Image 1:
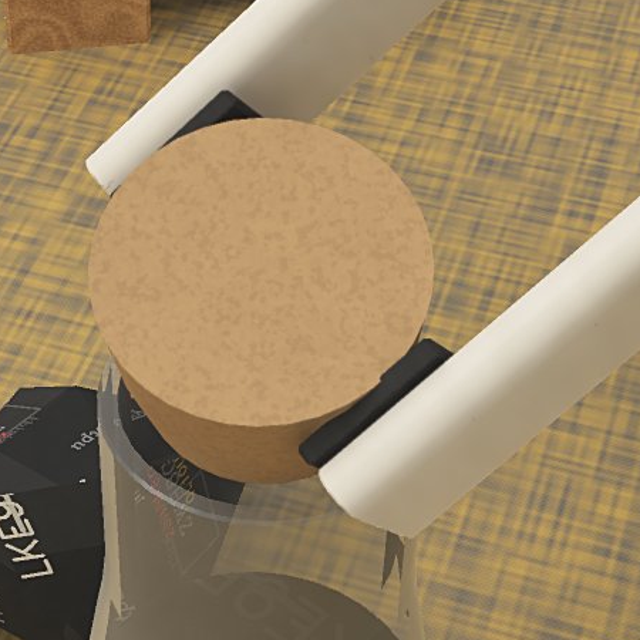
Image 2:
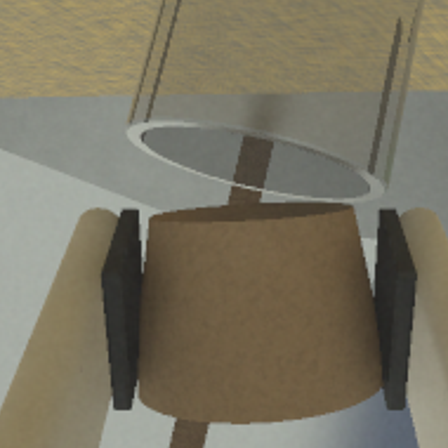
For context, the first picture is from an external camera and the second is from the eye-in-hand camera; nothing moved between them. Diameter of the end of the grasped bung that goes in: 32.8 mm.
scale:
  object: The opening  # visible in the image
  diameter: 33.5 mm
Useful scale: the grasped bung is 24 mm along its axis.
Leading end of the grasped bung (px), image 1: x=265, y=363
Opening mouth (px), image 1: x=263, y=395
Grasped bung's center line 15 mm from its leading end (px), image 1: x=261, y=305
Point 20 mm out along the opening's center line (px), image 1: x=266, y=266
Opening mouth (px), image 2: x=254, y=165
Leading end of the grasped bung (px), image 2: x=251, y=211
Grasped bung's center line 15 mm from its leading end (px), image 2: x=257, y=316
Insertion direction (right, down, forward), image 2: [0.22, -0.95, 0.23]
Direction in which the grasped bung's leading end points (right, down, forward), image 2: [-0.05, -1.00, -0.01]
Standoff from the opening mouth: 6 mm
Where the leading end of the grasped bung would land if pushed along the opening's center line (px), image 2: x=261, y=168
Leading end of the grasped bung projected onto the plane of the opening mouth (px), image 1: x=264, y=402

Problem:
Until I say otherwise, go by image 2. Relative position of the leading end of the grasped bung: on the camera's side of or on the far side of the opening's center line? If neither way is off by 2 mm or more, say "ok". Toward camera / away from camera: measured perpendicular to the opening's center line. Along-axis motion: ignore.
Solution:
ok

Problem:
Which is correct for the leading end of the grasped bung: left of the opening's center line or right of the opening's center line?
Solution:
Right

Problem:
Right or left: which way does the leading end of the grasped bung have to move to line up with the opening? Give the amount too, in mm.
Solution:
1 mm left

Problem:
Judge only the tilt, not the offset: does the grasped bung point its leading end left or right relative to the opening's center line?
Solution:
Left

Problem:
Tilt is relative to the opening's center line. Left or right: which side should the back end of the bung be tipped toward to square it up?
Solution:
Left

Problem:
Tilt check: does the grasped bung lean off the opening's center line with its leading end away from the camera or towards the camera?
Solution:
Towards

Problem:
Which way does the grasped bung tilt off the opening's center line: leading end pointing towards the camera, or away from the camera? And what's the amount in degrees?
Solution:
14 degrees towards

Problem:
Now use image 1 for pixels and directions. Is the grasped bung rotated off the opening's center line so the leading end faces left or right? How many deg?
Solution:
2 degrees right

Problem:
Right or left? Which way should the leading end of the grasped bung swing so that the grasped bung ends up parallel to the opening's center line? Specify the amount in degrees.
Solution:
2 degrees left

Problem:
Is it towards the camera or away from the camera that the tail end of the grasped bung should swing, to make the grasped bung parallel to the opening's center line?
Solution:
Away

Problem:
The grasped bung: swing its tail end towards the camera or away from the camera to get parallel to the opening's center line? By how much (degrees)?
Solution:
21 degrees away
